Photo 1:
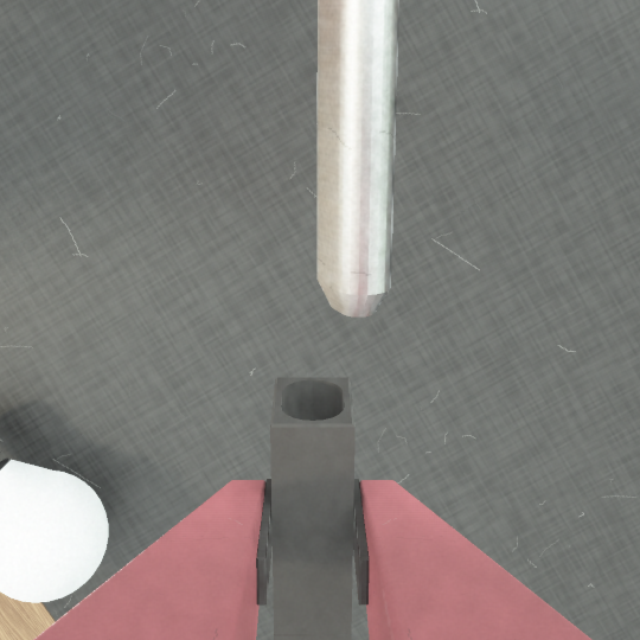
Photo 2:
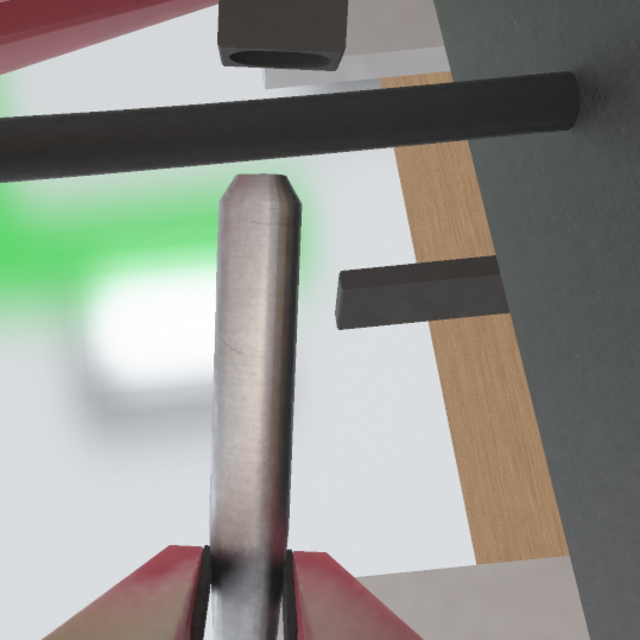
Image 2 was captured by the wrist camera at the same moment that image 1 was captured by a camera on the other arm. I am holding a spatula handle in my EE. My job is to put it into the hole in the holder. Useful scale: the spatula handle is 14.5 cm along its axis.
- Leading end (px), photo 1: (352, 308)
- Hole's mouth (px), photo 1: (312, 399)
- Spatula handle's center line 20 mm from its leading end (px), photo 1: (354, 168)
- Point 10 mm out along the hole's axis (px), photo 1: (312, 337)
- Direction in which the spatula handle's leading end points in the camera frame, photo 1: [0.00, 0.95, 0.30]
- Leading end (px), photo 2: (260, 175)
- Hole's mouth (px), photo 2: (280, 59)
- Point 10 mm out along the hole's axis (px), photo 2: (276, 134)
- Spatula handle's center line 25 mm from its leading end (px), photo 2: (255, 345)
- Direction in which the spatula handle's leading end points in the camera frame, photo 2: [0.03, -0.99, -0.12]
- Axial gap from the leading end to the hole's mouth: 15.1 mm
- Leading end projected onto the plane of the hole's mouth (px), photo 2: (265, 68)
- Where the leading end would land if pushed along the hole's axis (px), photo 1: (351, 404)
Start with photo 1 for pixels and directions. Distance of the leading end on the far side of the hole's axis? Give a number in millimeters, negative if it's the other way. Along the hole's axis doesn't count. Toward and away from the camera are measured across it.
-1.8
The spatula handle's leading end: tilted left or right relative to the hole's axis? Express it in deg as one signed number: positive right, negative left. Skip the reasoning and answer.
0.0
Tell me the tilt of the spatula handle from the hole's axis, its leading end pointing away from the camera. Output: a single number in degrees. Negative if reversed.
-0.6
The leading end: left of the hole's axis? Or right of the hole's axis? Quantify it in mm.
5.8 mm right
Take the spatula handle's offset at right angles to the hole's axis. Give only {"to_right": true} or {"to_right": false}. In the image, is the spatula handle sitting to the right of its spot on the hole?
{"to_right": true}
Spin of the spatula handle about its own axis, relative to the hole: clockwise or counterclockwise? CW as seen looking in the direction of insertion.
Counterclockwise
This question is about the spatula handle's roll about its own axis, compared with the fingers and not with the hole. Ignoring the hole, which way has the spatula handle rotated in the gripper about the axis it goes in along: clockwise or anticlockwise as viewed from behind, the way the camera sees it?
anticlockwise
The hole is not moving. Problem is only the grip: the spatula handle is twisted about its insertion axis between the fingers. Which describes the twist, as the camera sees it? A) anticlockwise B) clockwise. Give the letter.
A
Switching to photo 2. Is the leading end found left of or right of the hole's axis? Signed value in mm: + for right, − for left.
-2.0
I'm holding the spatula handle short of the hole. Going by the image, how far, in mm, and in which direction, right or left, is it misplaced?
2.0 mm, left
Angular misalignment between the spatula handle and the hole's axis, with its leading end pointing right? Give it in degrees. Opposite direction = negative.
-0.6
